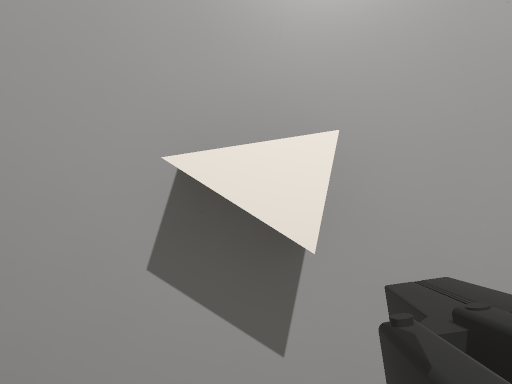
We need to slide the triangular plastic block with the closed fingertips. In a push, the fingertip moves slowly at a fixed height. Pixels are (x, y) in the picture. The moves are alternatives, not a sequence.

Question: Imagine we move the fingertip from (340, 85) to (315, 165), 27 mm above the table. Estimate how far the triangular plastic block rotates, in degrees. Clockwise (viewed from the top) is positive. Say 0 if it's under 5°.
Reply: 32

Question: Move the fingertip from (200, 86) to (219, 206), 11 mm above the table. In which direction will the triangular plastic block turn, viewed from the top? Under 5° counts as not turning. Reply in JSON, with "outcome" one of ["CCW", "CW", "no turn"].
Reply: {"outcome": "CCW"}

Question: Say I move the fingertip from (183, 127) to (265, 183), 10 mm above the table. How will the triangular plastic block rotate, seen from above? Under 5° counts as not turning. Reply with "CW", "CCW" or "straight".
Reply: CCW

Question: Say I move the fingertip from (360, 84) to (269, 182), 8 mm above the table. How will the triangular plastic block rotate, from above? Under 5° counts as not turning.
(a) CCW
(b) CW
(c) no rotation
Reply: b

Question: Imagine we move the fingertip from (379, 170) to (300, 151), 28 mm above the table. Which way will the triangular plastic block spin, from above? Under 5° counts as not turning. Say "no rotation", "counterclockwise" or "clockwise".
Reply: counterclockwise

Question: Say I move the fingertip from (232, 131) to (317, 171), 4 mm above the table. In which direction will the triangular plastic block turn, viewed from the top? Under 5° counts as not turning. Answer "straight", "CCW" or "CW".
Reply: CW

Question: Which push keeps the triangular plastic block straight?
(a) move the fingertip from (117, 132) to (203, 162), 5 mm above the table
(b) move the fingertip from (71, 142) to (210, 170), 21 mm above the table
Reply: (b)
